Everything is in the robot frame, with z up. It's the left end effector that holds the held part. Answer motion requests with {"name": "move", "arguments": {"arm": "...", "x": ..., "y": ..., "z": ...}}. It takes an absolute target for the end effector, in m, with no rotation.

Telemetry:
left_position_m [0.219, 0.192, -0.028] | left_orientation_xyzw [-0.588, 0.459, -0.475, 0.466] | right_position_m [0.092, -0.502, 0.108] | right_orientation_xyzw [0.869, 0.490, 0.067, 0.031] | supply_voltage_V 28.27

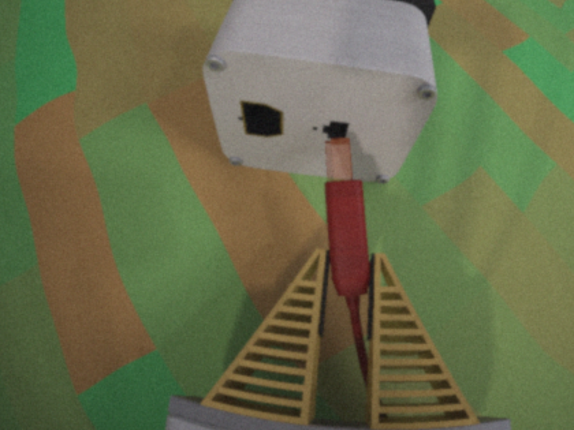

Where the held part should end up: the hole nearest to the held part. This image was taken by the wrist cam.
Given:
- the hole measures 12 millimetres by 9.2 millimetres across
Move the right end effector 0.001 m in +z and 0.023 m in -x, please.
{"name": "move", "arguments": {"arm": "right", "x": 0.069, "y": -0.502, "z": 0.109}}
